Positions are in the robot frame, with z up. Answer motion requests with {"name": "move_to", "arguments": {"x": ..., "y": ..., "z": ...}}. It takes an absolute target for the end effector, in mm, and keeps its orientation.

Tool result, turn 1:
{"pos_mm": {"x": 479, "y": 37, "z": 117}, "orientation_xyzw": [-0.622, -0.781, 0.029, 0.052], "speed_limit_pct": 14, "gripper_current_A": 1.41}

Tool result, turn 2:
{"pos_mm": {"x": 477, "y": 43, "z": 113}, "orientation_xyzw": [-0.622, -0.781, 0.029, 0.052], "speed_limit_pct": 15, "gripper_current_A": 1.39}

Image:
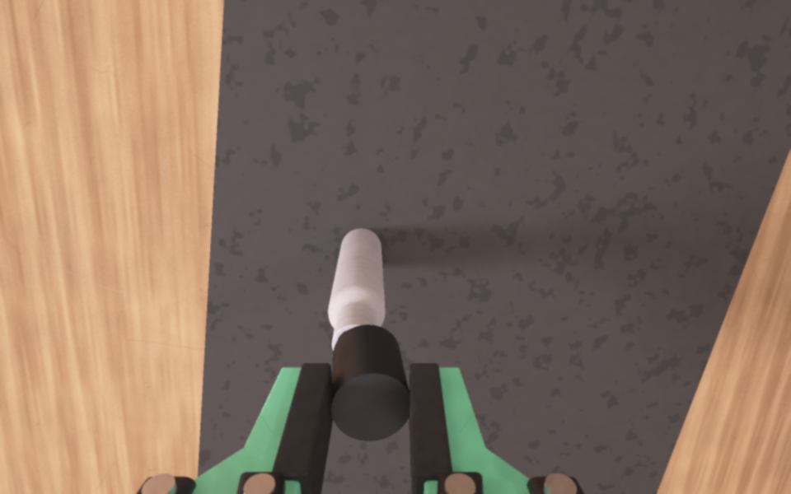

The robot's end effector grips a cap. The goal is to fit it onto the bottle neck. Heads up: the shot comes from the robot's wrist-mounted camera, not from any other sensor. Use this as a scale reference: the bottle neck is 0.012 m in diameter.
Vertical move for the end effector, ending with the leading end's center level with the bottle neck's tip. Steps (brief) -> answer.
Now at {"x": 477, "y": 43, "z": 113}
Move by {"x": 0, "y": 0, "z": -10}
x: 477 + 0 = 477
y: 43 + 0 = 43
z: 113 - 10 = 103
So: {"name": "move_to", "arguments": {"x": 477, "y": 43, "z": 103}}
